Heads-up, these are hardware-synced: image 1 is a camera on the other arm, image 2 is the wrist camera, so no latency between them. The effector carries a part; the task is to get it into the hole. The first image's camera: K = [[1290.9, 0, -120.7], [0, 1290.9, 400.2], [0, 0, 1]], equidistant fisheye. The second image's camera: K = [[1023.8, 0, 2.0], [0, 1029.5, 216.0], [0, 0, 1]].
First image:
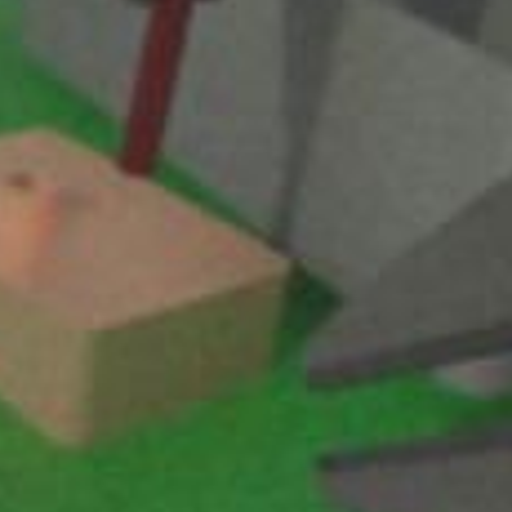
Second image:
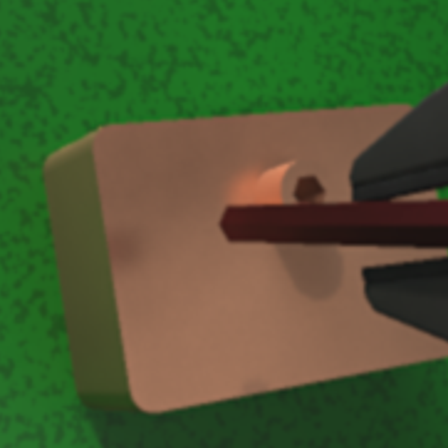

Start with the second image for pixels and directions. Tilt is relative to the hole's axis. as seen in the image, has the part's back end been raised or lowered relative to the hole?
it's been lowered.
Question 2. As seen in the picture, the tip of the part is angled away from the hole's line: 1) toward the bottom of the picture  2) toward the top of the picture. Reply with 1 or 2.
2
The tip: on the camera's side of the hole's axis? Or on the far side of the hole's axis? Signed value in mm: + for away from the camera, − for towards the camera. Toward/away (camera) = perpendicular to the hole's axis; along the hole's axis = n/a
-23.2
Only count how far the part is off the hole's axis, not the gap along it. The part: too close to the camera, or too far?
Too close
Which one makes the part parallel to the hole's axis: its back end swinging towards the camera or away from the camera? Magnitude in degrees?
3° away
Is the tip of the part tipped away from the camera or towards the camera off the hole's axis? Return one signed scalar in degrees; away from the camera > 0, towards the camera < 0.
+3
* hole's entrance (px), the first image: (25, 181)
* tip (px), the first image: (134, 172)
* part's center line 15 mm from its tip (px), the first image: (154, 84)
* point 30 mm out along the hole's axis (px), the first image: (34, 16)
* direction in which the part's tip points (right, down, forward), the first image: [-0.14, 0.86, 0.49]
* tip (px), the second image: (234, 223)
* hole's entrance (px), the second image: (309, 193)
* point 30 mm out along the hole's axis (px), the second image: (436, 158)
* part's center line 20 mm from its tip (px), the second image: (314, 223)
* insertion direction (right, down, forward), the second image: [-0.35, 0.15, 0.92]
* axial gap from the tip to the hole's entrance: 9.3 mm
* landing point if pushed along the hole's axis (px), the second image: (203, 231)
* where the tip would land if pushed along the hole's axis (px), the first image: (129, 225)
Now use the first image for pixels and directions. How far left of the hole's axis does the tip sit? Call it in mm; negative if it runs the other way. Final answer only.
-18.1
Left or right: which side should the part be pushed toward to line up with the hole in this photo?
left
